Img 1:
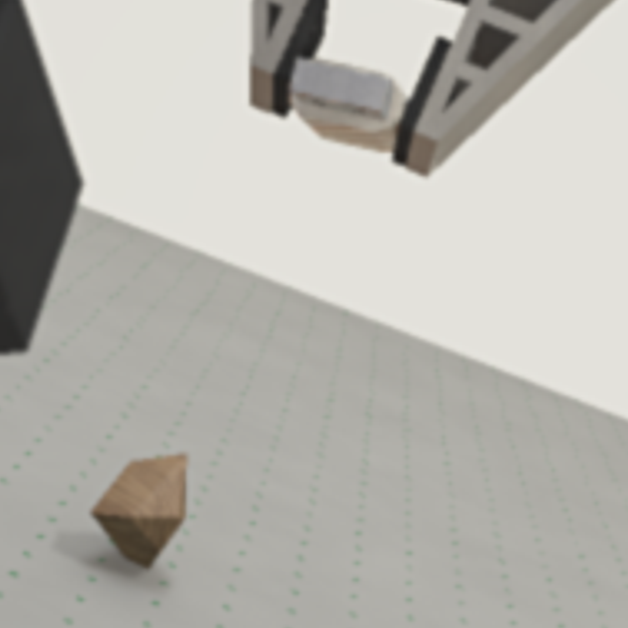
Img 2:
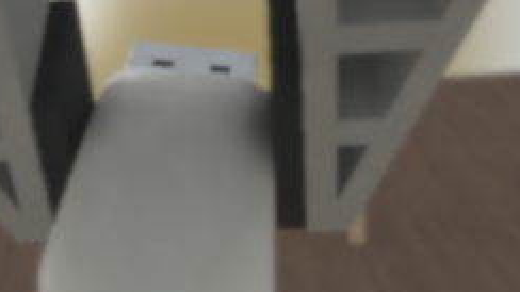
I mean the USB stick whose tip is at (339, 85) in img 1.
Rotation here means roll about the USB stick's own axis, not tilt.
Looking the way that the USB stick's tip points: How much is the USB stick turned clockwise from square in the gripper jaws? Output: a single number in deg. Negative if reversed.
+10

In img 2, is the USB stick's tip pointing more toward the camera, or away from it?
away
